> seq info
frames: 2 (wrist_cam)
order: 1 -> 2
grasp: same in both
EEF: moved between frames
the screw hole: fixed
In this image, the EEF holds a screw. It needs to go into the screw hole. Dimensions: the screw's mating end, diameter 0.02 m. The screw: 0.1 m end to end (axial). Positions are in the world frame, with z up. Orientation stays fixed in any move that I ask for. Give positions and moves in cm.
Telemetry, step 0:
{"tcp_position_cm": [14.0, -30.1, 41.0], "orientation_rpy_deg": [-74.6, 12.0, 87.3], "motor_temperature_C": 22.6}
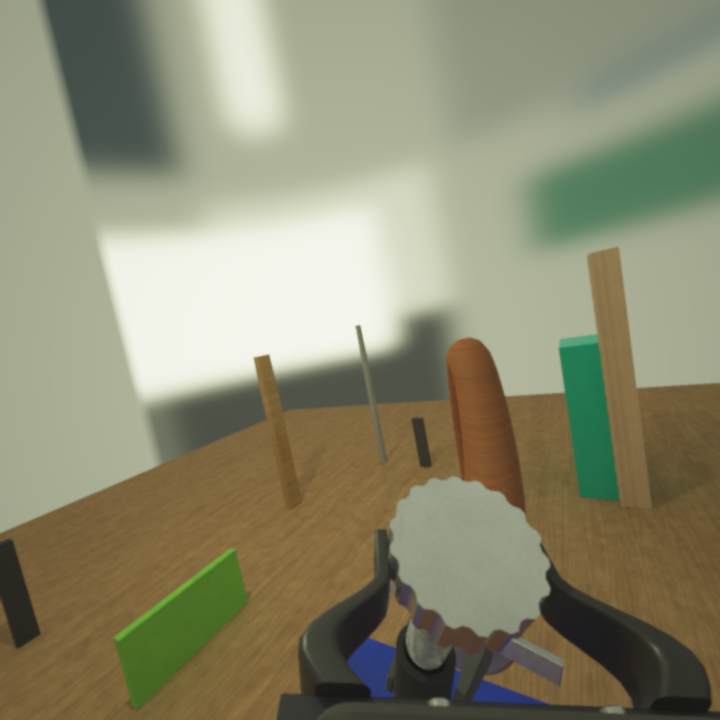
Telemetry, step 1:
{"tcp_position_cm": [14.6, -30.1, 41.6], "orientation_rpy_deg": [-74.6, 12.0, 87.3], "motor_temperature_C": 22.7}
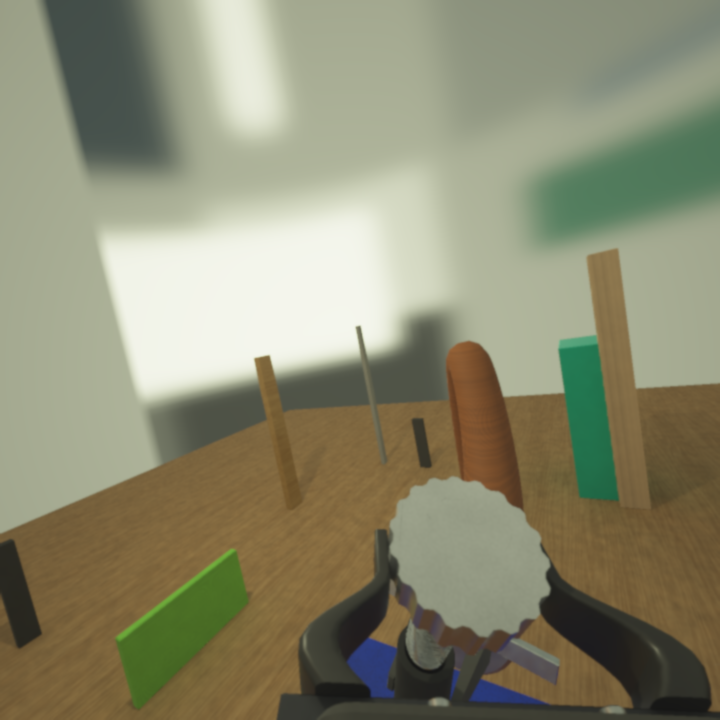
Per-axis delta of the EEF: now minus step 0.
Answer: [0.6, 0.0, 0.6]
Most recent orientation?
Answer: [-74.6, 12.0, 87.3]
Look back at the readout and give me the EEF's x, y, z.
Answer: [14.6, -30.1, 41.6]
